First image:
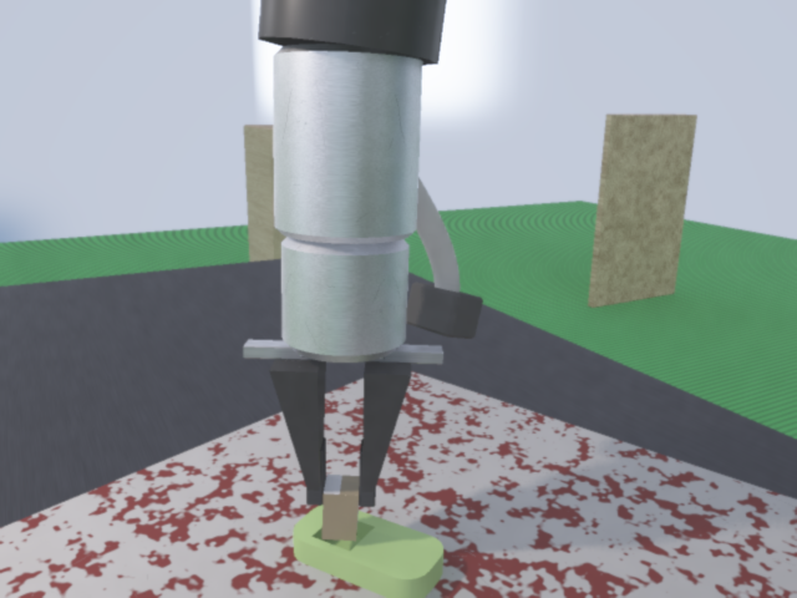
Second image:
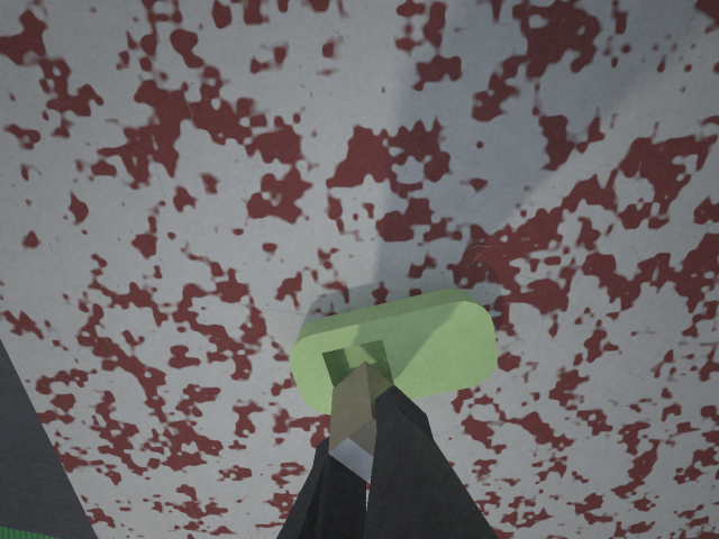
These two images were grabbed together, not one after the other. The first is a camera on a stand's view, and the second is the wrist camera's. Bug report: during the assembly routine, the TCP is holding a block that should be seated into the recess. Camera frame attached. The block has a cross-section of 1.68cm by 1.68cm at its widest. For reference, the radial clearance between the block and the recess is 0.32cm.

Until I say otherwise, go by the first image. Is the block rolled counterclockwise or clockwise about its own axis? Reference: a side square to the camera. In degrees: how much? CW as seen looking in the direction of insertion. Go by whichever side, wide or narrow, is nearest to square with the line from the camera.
Clockwise, 3°
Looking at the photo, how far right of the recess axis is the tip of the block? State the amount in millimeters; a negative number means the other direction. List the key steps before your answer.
Tip at (340, 529), recess at (343, 531)
Gap along the axis ≈ 4.2 mm
Pushed straight in, it lands at (340, 536)
Its miss has a component of 3.4 px left
Scale that way ≈ 1.98 px/mm
Offset = 3.4 / 1.98 = 1.7 mm
=> -1.7
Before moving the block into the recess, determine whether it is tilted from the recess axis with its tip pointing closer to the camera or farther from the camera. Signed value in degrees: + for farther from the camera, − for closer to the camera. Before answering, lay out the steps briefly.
If it were straight, the block would be seen about 55° from end-on
It's seen about 53° from end-on
Its rear end leans 55 - 53 = 2° closer to the camera, so its tip points farther from the camera
=> +2
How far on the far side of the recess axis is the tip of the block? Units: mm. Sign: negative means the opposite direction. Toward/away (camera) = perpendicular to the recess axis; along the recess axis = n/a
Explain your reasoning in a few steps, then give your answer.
The first image: tip at (340, 529), recess at (343, 531)
The second image: tip at (364, 388), recess at (359, 372)
Let g be the gap along the axis, d the offset away from the first image's camera, and s the offset to the right in the first image
s ≈ -1.7 mm
In the first image it looks 1.1 mm out along the axis: 0.82 g + 0.57 d = 1.1
In the second image it looks 5.6 mm out along the axis: 0.6 g - 0.51 d - 0.61 s = 5.6
Solving: g = 4.2 mm, d = -4.1 mm
=> -4.1
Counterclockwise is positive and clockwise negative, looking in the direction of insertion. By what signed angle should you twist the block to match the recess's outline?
-30°
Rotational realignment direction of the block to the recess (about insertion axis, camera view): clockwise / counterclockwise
clockwise
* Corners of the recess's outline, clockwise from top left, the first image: (311, 536), (337, 513), (375, 526), (350, 551)
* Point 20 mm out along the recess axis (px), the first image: (343, 496)
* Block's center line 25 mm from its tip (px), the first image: (342, 486)
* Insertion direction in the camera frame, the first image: [-0.01, 0.96, 0.28]
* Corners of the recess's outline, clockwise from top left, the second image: (321, 353), (382, 339), (396, 390), (338, 402)
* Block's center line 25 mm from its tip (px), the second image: (370, 449)
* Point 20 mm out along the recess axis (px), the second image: (359, 413)
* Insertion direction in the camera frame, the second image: [0.01, -0.28, 0.96]
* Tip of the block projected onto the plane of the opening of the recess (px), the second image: (364, 380)
